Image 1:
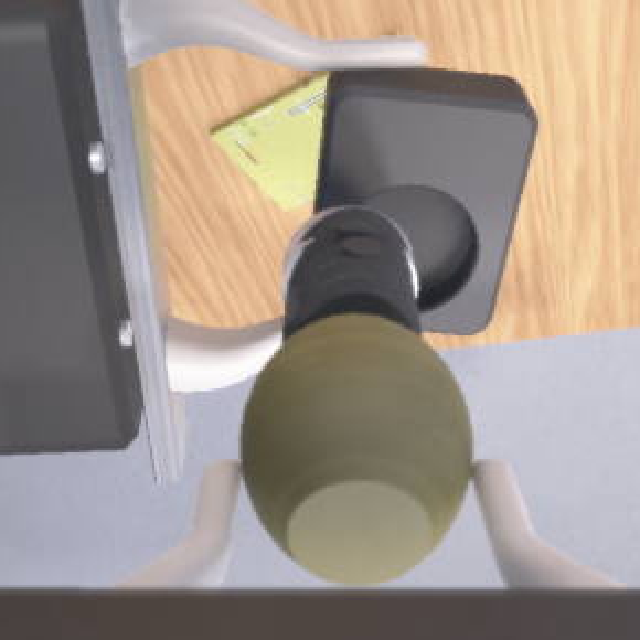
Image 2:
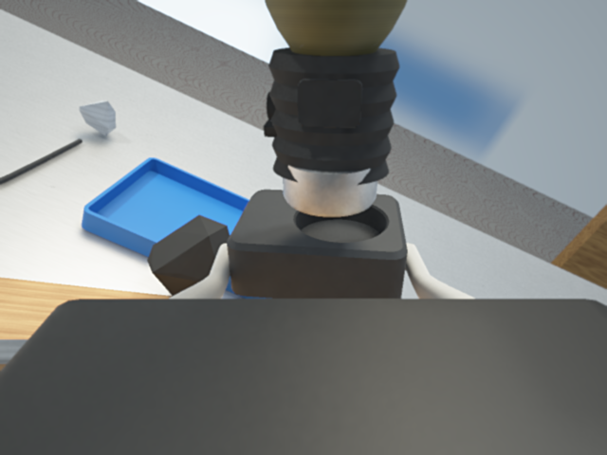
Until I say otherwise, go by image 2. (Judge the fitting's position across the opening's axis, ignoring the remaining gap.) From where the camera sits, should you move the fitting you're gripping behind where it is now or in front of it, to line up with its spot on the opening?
Behind
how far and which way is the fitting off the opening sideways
3.2 mm left
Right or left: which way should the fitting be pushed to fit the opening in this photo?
It should be pushed to the right.
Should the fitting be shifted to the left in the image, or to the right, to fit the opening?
It should be shifted to the right.
